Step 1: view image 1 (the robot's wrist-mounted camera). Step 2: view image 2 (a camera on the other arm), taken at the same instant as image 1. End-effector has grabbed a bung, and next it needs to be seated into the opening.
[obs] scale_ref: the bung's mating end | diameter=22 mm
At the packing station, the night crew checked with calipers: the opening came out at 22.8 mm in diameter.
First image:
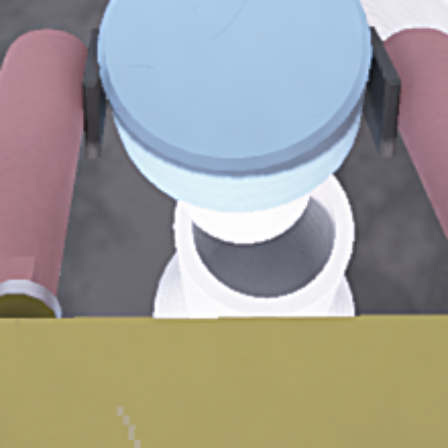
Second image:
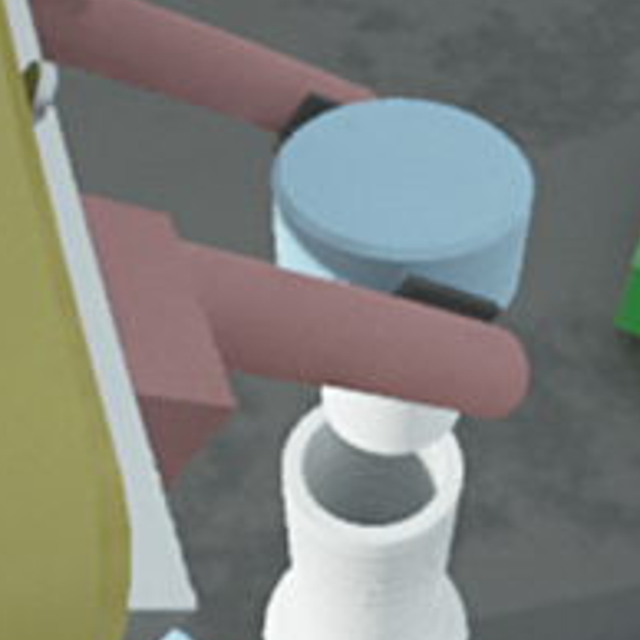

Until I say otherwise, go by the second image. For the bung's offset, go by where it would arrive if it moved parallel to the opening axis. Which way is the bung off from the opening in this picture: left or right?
right
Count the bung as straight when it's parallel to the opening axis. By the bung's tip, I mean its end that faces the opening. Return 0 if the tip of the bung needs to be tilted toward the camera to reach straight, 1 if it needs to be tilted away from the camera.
1
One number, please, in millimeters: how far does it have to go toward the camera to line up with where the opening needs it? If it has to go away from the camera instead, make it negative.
+4.4 mm
